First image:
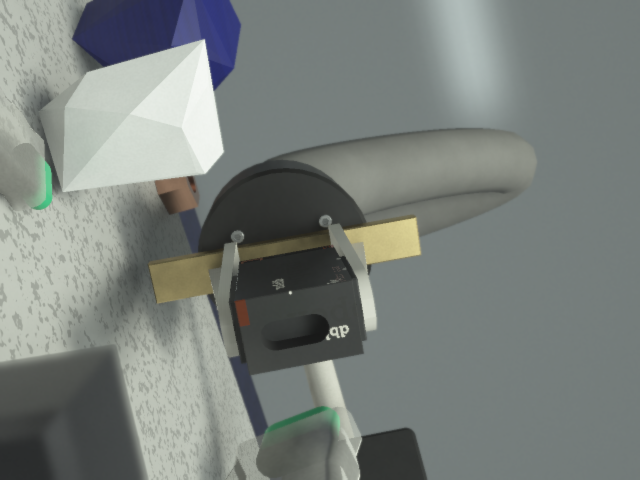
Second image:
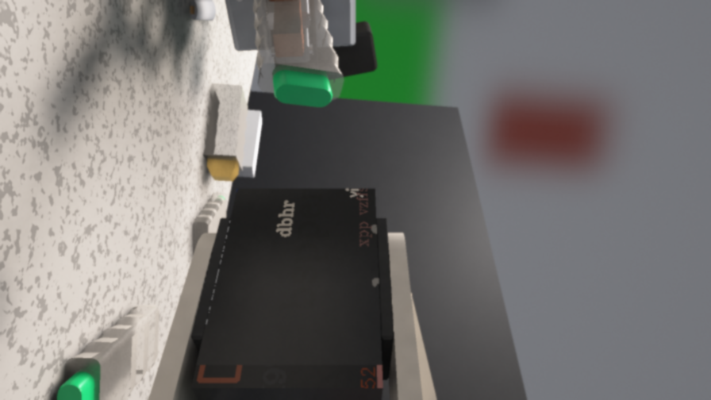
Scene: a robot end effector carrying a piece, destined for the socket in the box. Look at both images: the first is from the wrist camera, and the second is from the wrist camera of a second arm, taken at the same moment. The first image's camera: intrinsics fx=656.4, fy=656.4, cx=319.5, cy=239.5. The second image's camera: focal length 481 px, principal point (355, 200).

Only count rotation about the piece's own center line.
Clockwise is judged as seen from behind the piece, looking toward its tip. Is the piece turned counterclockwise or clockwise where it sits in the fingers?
Counterclockwise

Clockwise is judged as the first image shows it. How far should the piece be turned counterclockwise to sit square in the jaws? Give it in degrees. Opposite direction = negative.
-15
